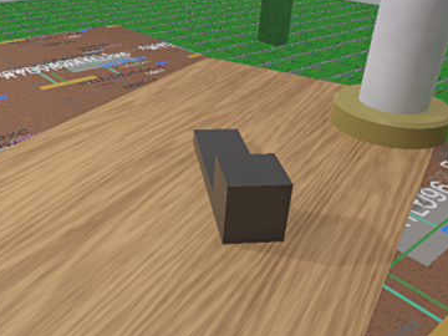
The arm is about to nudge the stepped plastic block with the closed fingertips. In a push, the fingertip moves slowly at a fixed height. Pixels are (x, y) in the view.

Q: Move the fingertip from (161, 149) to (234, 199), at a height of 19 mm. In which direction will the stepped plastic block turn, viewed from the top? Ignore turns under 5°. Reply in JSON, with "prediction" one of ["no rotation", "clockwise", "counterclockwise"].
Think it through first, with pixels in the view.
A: In the view, it goes mostly right.
The center of mass is at (237, 180). Projected to the push's height, it's at (238, 171).
The push's line passes below the center of mass.
Pushing right, below the center of mass, turns it counterclockwise.
Answer: {"prediction": "counterclockwise"}
